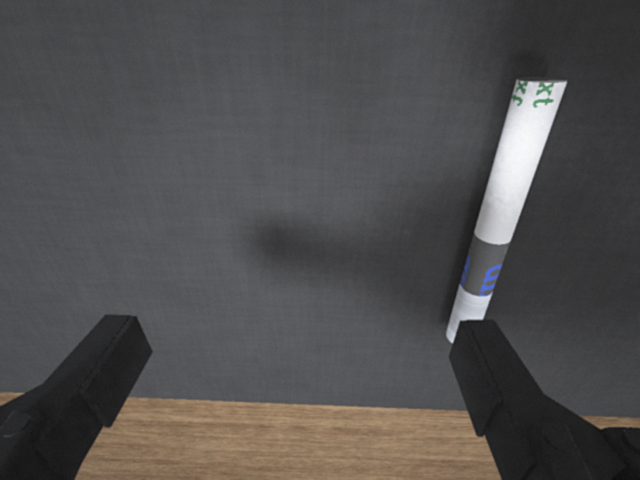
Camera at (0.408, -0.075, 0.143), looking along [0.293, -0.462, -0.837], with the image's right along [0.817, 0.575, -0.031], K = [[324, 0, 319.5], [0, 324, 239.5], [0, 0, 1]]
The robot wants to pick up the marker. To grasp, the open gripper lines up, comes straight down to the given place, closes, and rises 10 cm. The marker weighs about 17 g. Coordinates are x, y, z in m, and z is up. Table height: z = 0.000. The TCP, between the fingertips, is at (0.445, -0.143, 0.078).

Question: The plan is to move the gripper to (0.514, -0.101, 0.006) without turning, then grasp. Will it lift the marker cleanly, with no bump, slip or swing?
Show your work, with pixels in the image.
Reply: Open fingertips: (381, 230) and (573, 231)
Their height above the table: 0.006 m
Way in: clear.
The fingers overlap it by 0.010 m from their tips.
Width at the pads: 0.016 m
Once gripped, the pads press on it head-on.
Weight: about 17 g
Center of mass: (490, 240), 0.004 m horizontally from the middle of where it's gripped
The pads can hold that.
Answer: Yes.
